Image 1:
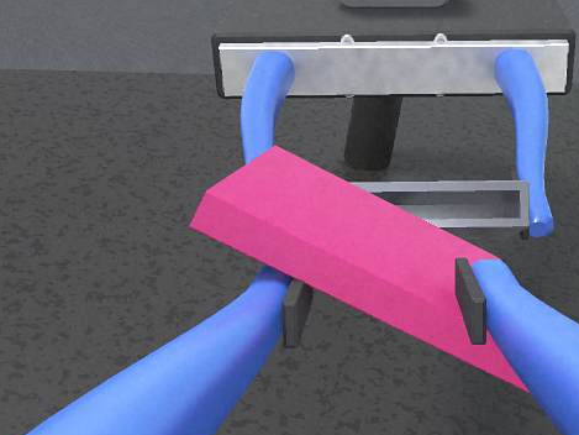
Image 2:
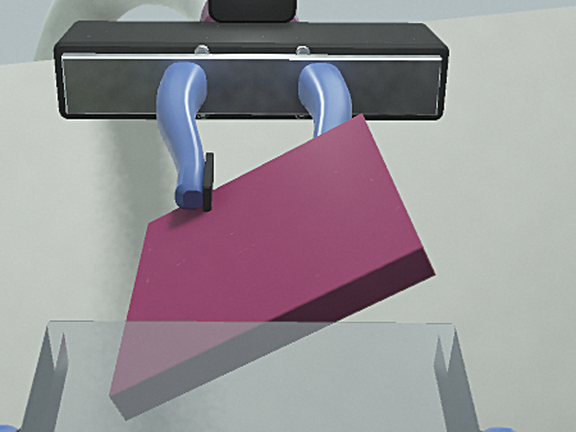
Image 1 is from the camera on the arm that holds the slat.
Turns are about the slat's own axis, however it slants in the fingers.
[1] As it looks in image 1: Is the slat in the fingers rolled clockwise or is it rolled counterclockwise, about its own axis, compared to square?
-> clockwise

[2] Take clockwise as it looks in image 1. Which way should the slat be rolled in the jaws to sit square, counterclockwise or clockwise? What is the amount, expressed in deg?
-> counterclockwise, 28°

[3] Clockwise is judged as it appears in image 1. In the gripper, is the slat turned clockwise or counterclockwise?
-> clockwise

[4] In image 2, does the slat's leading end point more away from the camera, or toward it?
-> toward
